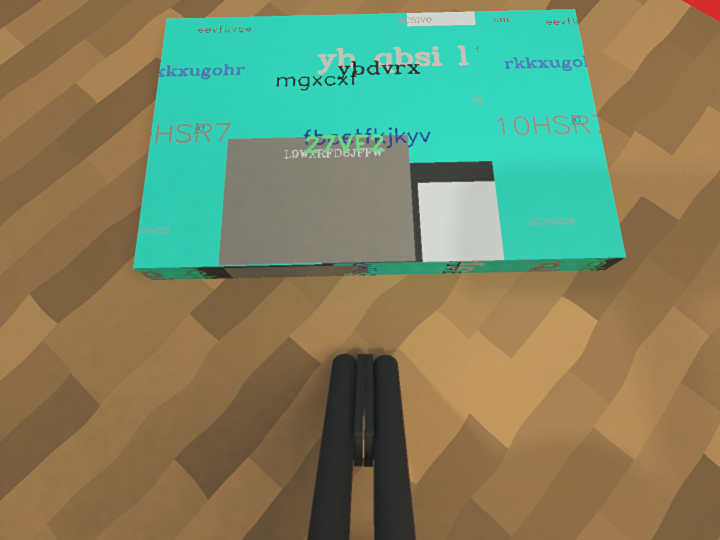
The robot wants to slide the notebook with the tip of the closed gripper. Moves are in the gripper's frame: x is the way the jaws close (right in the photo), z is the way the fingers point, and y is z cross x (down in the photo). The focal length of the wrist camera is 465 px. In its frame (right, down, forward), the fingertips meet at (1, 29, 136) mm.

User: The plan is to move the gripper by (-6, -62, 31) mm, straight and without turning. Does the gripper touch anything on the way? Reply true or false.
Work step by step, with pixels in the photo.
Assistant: Path of the gripper's tip: (365, 367) to (350, 139)
Height above the table: 5 mm to 19 mm
After 28 mm, a finger hits the notebook at (330, 263).
Answer: true
